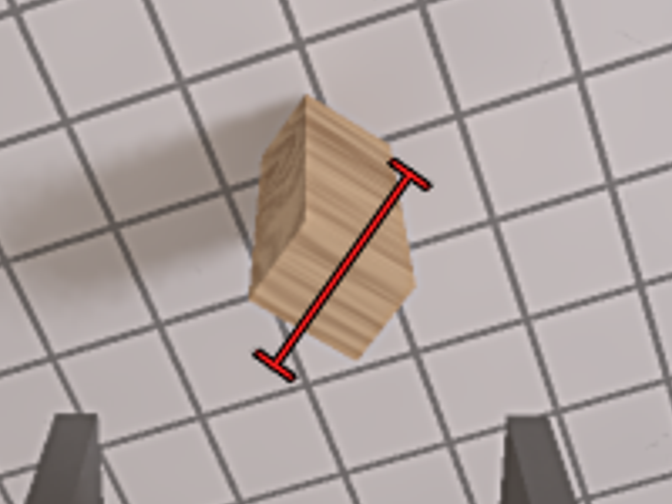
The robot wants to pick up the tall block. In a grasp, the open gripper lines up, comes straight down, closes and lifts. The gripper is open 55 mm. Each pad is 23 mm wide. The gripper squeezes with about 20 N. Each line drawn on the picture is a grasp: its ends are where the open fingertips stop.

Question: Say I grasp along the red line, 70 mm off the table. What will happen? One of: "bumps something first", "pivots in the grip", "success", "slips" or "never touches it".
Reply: success
